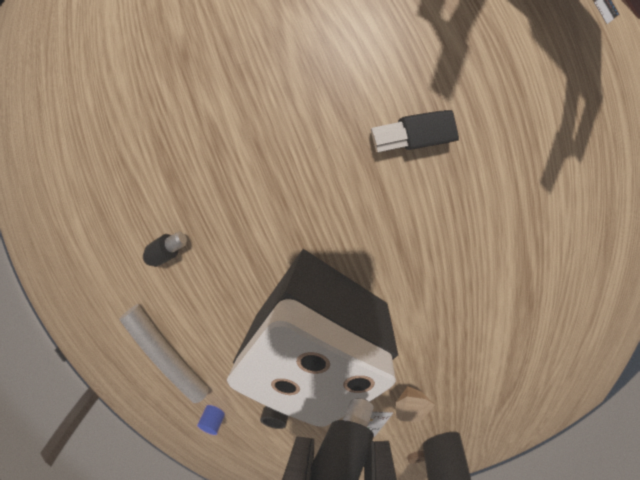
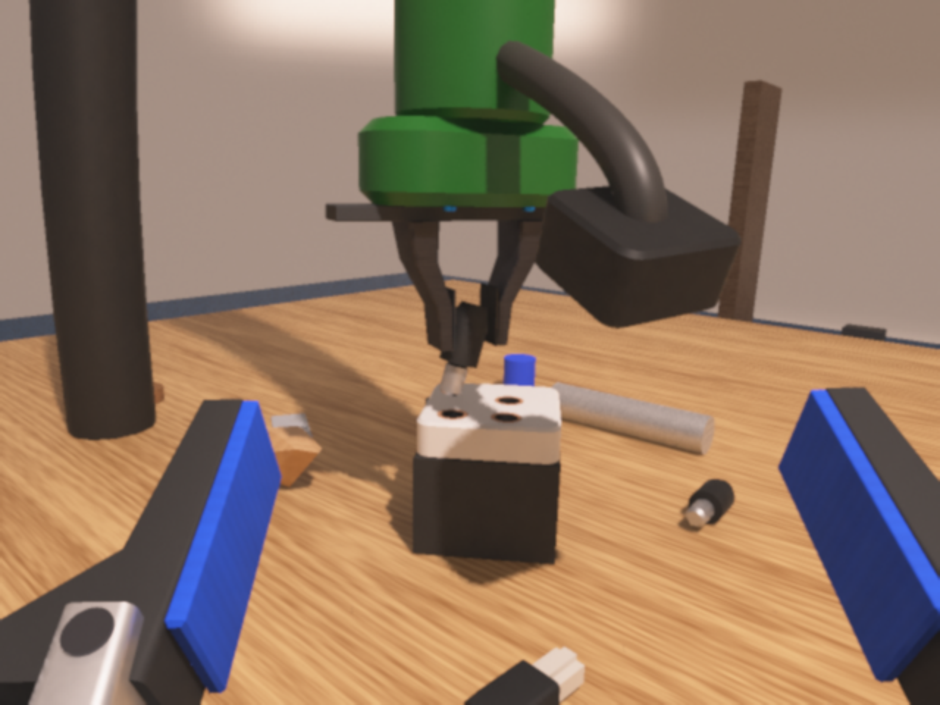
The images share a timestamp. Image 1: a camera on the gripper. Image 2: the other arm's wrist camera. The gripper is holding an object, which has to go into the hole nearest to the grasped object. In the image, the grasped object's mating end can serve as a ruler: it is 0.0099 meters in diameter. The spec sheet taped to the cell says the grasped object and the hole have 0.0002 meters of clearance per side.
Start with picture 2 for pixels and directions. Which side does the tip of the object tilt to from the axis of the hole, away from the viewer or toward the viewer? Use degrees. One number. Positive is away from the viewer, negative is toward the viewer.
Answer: -9
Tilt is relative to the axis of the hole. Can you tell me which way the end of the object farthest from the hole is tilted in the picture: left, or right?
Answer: Right
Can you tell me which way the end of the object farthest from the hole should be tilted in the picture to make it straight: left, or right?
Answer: Left
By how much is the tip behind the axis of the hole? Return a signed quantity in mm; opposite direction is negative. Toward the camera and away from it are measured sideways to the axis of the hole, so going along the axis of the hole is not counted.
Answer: -0.2
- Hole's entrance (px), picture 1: x=359, y=384
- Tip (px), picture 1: x=362, y=402
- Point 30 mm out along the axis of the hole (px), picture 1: x=359, y=447
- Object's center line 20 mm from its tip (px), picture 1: x=346, y=444
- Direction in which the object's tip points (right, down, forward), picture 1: [0.37, -0.36, 0.85]
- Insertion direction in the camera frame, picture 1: [0.09, -0.37, 0.93]
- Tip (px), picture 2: x=449, y=394
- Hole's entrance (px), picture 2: x=452, y=414
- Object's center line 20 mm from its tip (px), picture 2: x=461, y=349
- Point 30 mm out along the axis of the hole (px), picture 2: x=453, y=346
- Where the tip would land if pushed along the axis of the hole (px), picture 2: x=449, y=414
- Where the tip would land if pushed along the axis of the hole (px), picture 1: x=362, y=385
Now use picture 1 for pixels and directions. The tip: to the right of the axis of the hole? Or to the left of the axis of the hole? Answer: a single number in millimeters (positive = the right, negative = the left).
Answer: +1.4
